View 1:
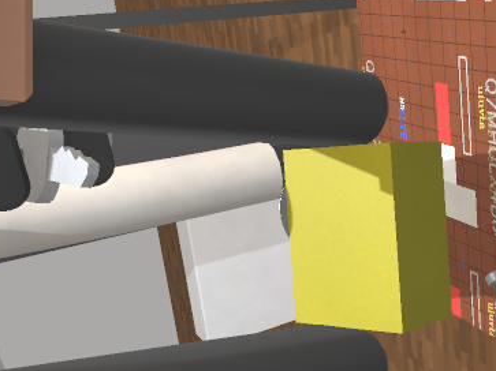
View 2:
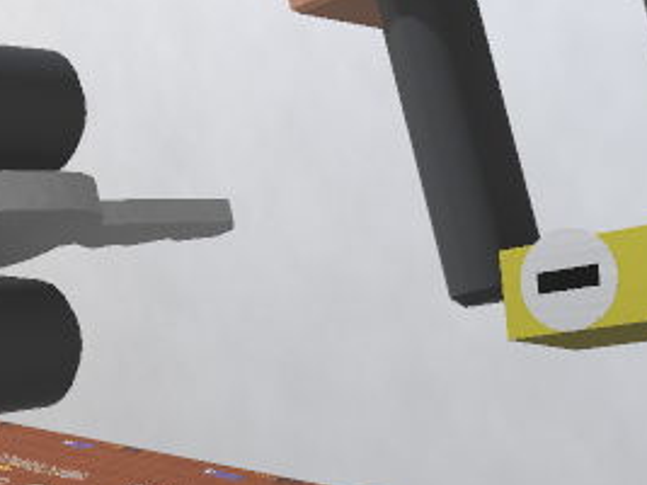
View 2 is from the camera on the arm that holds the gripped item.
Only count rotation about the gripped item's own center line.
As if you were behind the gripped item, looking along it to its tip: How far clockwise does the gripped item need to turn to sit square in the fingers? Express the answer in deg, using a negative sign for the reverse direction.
+20

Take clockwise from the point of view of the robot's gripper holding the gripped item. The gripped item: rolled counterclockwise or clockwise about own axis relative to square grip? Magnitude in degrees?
counterclockwise, 20 deg

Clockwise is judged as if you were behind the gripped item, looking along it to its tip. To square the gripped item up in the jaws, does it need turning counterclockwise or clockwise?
clockwise
